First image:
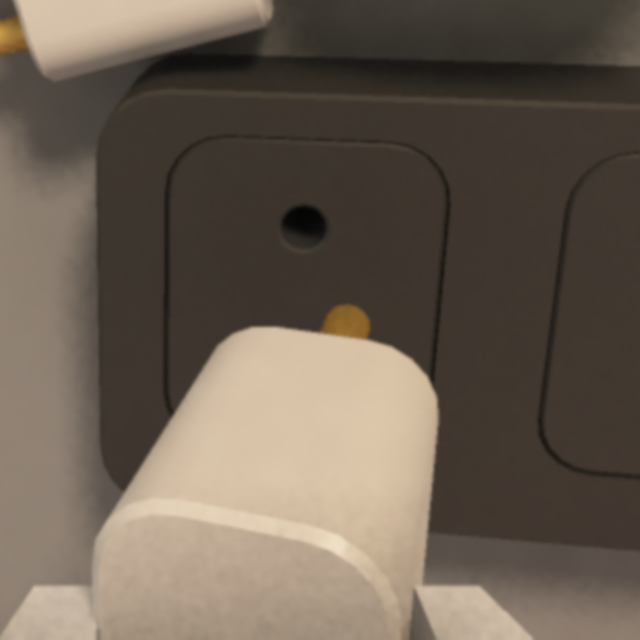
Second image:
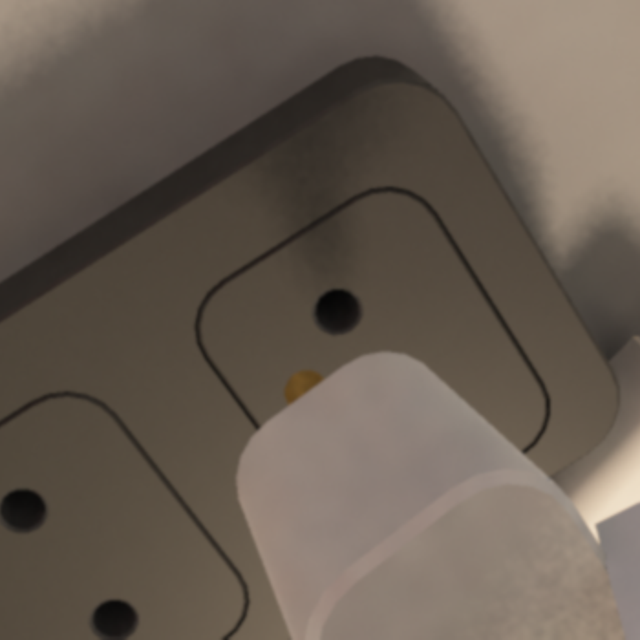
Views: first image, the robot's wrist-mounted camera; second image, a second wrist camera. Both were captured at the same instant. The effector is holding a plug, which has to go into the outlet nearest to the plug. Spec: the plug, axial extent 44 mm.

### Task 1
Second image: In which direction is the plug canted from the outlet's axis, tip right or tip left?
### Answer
left

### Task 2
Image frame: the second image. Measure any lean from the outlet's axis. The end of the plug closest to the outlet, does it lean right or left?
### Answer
It leans left.

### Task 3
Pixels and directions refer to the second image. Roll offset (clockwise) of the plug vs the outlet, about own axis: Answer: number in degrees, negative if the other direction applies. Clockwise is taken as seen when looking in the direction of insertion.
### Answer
0

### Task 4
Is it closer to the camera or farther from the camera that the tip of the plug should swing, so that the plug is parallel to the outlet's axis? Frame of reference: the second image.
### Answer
closer

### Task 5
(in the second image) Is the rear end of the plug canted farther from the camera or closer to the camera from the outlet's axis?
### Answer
closer

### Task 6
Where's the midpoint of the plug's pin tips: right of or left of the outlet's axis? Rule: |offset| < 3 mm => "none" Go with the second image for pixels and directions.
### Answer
left
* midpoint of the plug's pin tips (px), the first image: (342, 407)
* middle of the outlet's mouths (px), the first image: (299, 303)
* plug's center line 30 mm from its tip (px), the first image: (280, 590)
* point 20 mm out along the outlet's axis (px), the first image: (296, 381)
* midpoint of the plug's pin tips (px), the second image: (353, 458)
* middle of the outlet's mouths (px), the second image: (378, 371)
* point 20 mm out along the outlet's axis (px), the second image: (402, 446)
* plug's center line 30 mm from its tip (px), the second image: (452, 602)
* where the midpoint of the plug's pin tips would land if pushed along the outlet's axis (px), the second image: (336, 378)
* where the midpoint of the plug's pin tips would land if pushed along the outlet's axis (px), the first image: (338, 322)

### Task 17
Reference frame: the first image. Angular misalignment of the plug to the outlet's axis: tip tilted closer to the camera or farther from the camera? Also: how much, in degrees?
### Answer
farther, 1°

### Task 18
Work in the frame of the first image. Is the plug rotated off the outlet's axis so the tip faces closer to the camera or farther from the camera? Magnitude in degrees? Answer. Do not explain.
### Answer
farther, 1°
